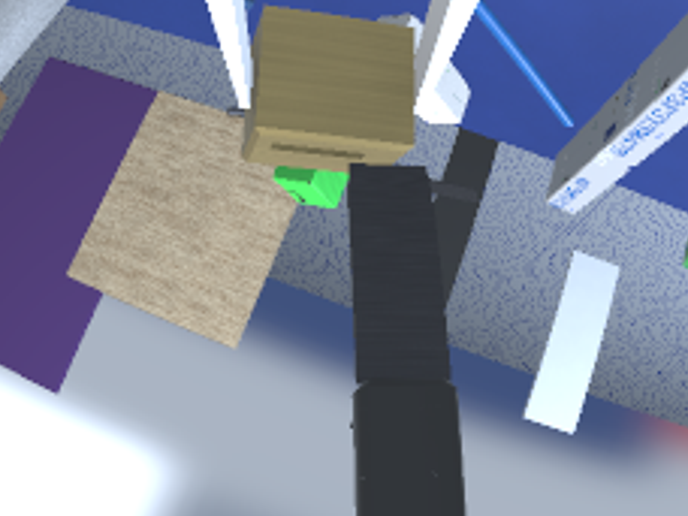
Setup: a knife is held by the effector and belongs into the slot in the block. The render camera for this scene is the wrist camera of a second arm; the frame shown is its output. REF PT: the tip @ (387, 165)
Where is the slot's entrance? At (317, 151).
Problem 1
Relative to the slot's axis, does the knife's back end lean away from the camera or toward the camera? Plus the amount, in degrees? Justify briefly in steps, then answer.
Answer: If it were straight, the knife would be seen about 74° from end-on
It's seen about 58° from end-on
Its back end leans 74 - 58 = 16° toward the camera, so its tip points away from the camera
Answer: toward, 16°
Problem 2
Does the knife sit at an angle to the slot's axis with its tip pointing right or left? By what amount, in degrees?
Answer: left, 5°
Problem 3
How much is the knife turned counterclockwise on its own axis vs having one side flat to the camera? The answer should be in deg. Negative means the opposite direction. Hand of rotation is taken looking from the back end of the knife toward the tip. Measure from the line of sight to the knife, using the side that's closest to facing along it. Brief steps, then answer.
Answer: Across its tip, its midline runs from (349, 163) to (424, 167)
Square to the camera, that would run from (349, 168) to (425, 161)
So it's rolled about 14° clockwise
Answer: -14
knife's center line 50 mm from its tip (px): (403, 377)
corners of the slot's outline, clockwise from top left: (272, 143), (366, 153), (360, 159), (269, 149)
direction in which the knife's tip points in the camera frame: [0.00, -0.88, 0.48]
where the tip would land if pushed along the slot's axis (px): (388, 142)
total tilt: 16°
